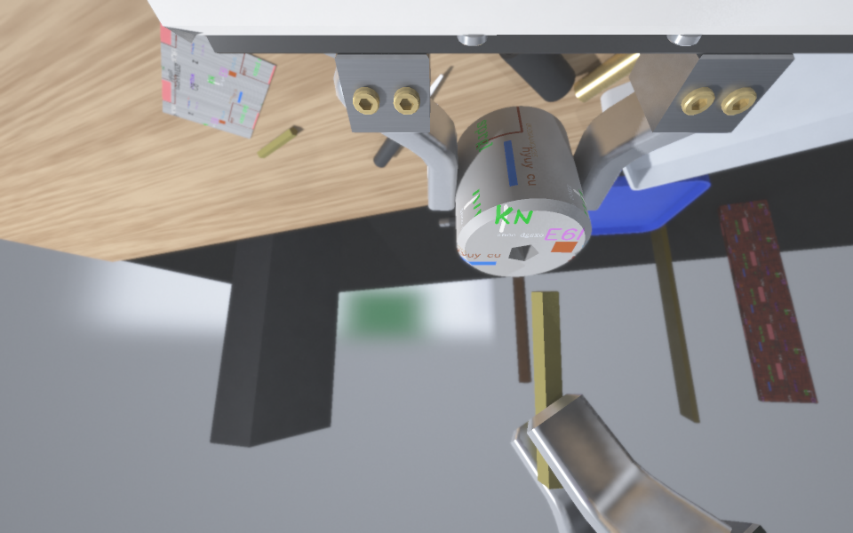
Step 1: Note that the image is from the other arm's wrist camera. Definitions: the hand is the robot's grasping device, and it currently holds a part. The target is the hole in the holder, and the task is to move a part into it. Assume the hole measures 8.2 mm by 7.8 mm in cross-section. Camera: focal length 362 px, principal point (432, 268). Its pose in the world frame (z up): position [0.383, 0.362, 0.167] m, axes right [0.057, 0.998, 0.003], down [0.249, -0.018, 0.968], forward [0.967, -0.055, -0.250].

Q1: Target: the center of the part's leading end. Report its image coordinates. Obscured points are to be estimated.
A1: (546, 291)
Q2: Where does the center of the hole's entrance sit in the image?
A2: (523, 253)
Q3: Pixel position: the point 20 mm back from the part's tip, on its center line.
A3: (548, 369)
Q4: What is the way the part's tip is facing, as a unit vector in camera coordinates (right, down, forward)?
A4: [-0.03, -1.00, 0.03]
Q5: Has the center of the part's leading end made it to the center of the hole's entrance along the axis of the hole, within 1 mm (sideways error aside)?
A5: No
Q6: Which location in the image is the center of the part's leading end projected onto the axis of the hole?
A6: (527, 286)
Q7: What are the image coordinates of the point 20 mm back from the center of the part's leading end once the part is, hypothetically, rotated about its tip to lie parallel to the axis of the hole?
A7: (559, 368)
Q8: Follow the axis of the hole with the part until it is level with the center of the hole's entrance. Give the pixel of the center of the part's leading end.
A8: (540, 258)
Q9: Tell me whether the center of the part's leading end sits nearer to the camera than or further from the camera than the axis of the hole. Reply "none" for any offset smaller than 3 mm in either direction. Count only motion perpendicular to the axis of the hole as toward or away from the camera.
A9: Further
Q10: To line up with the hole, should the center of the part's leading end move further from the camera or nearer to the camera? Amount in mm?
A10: Nearer, 4 mm
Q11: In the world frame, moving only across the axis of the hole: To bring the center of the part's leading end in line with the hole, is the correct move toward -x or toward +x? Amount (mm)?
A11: -x, 3 mm
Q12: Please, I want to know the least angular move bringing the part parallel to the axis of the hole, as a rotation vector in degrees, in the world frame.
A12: [0, -29, 0]
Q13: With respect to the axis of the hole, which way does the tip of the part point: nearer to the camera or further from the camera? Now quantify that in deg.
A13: Nearer, 28 deg
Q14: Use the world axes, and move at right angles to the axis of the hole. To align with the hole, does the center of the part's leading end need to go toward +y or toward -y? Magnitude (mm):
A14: -y, 5 mm
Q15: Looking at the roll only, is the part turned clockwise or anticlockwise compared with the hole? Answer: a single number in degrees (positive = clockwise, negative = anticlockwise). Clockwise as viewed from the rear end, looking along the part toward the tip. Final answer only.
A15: 23
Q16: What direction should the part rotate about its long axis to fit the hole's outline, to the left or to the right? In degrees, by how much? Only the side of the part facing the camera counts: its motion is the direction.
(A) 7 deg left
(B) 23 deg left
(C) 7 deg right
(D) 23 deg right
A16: B
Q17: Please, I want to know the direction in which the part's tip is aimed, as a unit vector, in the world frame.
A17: [-0.23, -0.01, -0.97]
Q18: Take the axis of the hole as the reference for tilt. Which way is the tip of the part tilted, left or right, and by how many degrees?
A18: Right, 7 degrees
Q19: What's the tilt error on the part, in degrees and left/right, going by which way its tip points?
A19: 7° right
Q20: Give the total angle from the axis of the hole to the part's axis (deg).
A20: 29 deg
